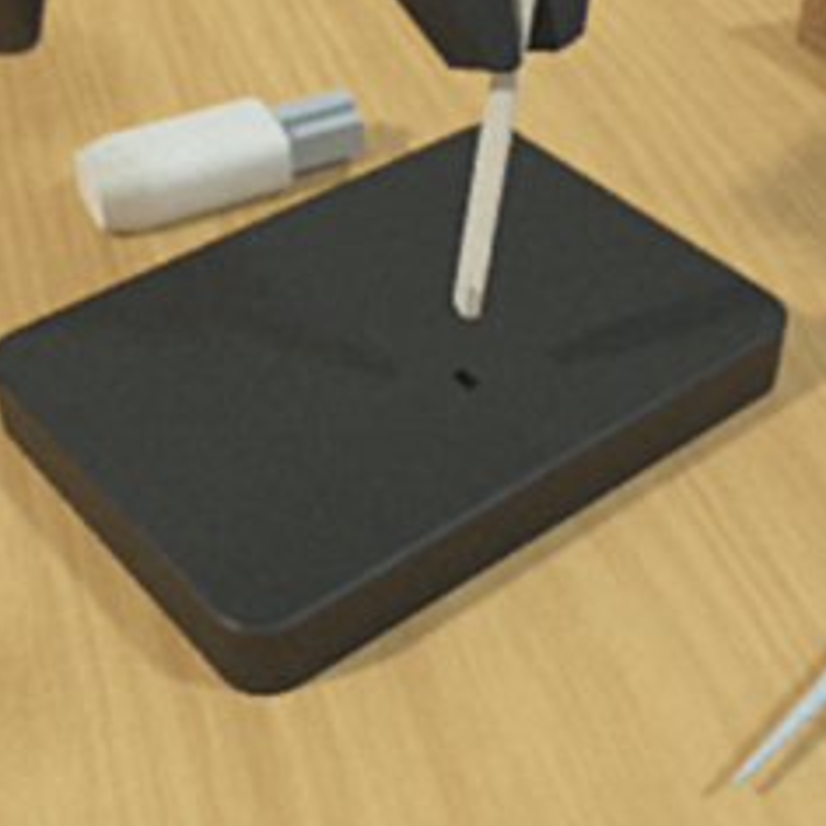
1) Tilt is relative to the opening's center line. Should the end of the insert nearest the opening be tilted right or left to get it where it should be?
right
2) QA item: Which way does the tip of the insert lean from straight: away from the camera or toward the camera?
The tip leans 6° toward the camera.
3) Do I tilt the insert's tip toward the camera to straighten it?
No.
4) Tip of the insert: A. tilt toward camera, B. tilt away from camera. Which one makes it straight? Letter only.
B
